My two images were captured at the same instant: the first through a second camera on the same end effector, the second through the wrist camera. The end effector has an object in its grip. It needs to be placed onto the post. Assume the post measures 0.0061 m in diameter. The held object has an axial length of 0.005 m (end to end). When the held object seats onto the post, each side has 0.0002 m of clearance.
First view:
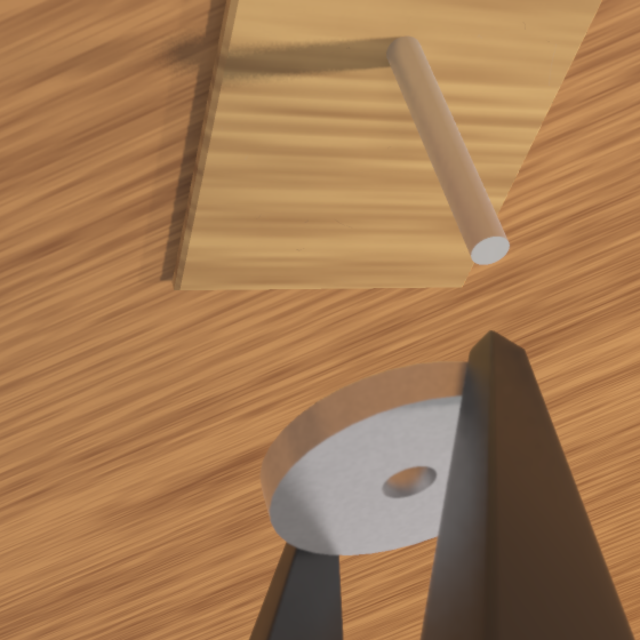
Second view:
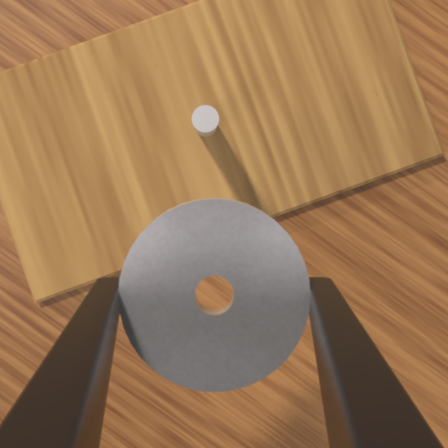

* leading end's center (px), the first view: (397, 447)
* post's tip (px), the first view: (490, 250)
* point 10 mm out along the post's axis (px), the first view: (512, 300)
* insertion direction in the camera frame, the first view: [-0.30, -0.82, 0.49]
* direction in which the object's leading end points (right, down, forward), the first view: [-0.31, -0.81, 0.49]
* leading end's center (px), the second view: (214, 290)
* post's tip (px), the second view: (205, 118)
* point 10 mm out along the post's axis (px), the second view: (205, 116)
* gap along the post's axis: 40 mm
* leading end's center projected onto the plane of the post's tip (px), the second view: (212, 259)
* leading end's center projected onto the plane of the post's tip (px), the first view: (313, 201)
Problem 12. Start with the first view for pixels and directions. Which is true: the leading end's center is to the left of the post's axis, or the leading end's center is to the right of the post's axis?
left
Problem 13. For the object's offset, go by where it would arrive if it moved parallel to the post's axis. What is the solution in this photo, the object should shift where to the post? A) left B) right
B
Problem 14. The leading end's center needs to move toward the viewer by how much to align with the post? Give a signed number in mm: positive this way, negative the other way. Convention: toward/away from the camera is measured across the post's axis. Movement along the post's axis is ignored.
-24
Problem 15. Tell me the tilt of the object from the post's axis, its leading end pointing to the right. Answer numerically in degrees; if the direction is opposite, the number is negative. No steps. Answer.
-1
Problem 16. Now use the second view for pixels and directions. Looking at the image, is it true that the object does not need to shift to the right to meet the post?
Yes
